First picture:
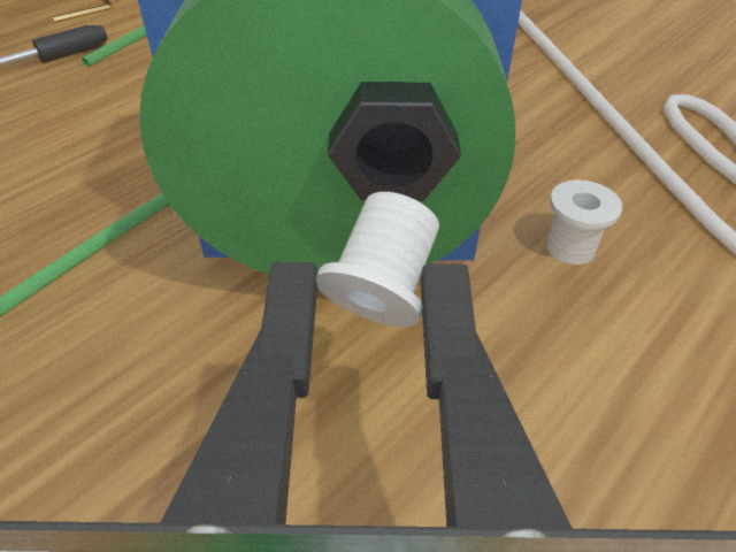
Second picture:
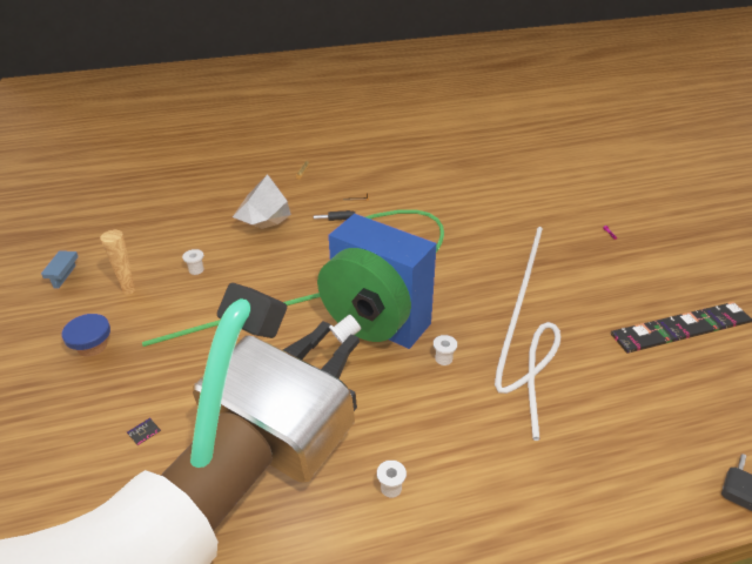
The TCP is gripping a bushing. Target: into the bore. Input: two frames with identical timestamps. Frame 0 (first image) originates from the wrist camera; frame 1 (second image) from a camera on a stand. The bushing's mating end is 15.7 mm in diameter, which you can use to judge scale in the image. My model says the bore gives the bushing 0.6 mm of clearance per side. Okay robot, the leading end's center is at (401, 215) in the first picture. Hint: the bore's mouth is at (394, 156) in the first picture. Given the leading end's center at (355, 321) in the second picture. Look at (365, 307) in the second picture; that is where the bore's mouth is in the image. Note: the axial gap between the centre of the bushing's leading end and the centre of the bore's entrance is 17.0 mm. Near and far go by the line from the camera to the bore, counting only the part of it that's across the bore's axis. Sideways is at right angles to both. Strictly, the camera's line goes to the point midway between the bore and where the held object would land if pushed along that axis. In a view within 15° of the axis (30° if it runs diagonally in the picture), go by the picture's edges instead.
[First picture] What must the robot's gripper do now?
Swing the bushing's back end 22 degrees right and 20 degrees closer to the camera, pivoting on its leading end. Move the bushing 1.1 mm left and 2.5 mm closer to the camera. Then guide it straight in.
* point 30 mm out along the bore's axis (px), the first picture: (397, 250)
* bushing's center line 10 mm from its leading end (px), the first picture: (384, 257)
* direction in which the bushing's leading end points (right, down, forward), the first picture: [0.36, -0.86, 0.36]
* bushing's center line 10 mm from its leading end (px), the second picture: (345, 329)
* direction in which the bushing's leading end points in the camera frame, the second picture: [0.77, -0.61, 0.20]
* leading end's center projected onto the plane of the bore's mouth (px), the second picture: (366, 310)
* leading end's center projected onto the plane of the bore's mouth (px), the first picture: (399, 165)
